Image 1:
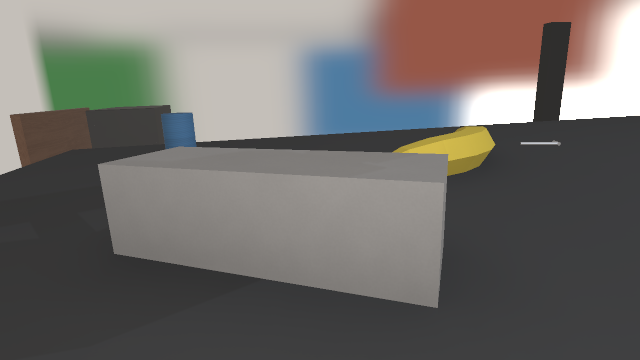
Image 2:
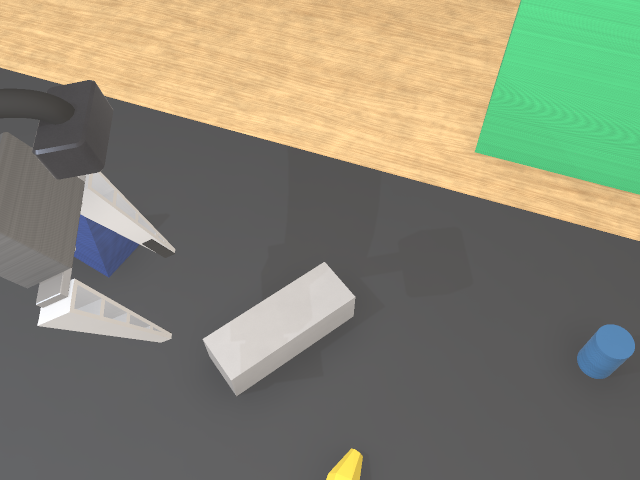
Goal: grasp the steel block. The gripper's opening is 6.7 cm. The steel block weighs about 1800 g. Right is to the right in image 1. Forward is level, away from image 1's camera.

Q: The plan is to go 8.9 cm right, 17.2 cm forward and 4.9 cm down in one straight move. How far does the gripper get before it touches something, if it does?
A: All the way
